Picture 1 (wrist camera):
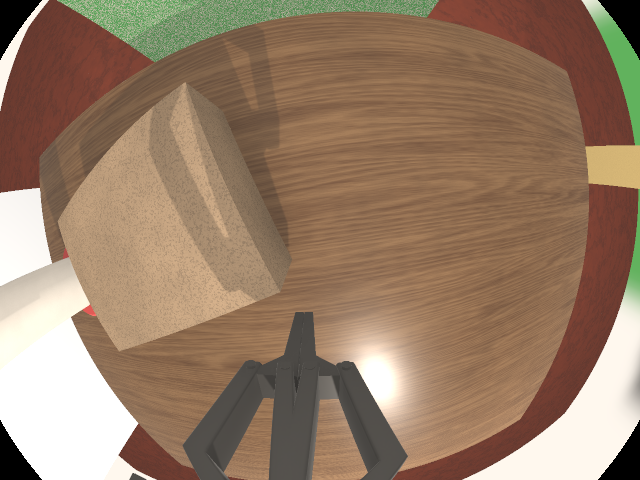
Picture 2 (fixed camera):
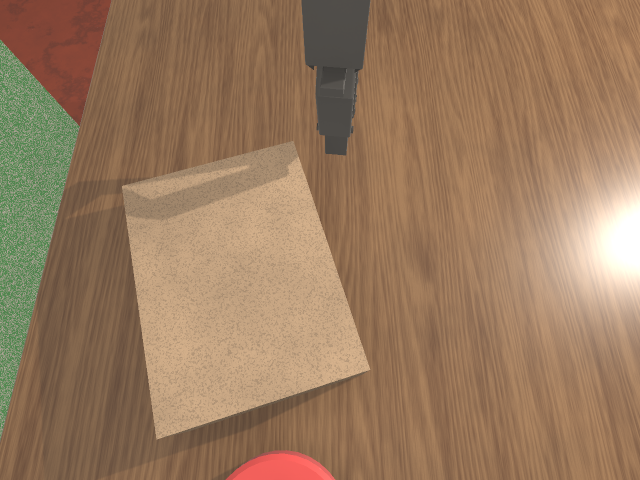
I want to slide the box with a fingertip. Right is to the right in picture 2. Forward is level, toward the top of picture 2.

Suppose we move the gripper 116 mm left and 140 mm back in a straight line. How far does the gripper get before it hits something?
About 27 mm
